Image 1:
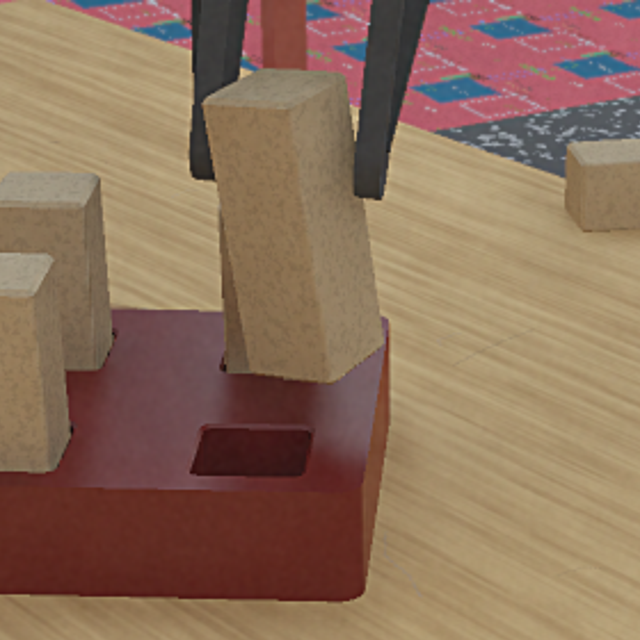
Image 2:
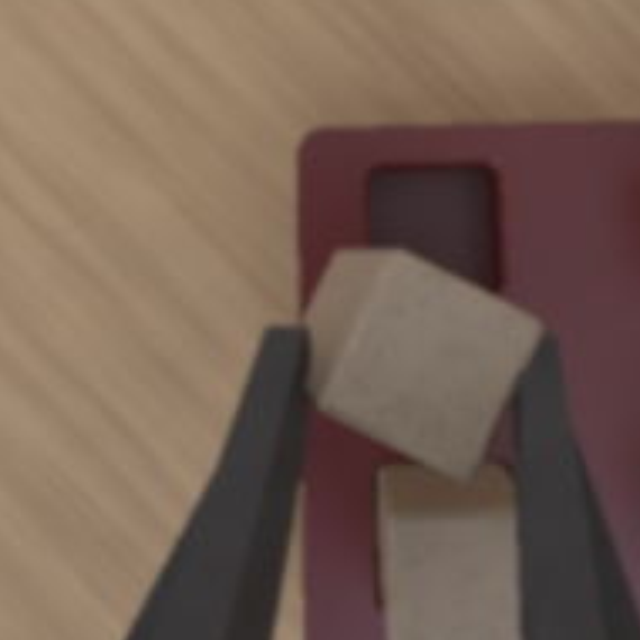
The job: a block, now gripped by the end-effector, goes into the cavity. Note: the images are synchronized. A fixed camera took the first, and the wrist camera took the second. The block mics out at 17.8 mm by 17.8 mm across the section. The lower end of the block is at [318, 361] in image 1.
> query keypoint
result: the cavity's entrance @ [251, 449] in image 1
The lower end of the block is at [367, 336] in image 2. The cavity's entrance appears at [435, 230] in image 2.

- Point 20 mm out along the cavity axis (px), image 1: [246, 342]
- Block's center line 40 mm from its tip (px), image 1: [282, 140]
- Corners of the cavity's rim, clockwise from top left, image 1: [203, 424], [312, 426], [301, 475], [187, 473]
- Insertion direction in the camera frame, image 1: [0.00, 0.87, 0.48]
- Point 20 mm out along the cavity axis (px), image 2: [445, 228]
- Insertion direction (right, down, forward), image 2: [-0.01, 0.19, 0.98]
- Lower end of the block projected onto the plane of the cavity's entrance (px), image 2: [365, 332]
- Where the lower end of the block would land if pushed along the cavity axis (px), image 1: [319, 415]
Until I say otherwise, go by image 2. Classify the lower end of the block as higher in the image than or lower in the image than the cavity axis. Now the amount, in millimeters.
Lower, 14.2 mm
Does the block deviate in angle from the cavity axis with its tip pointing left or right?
Left
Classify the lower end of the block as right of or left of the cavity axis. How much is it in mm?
Left, 10.1 mm
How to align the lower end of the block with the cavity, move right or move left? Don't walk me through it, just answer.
Right
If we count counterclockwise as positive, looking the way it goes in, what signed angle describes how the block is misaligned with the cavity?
-28°
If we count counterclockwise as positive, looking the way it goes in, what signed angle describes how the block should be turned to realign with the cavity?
28°
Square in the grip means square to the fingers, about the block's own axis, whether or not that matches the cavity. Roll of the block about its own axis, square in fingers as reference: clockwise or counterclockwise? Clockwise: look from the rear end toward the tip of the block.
Clockwise
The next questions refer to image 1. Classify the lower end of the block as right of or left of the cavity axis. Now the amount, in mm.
Right, 12.0 mm
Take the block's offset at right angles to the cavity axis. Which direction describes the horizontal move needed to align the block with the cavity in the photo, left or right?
Left
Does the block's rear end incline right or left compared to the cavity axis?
Left
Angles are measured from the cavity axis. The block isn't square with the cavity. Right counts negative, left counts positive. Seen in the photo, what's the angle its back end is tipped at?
7°
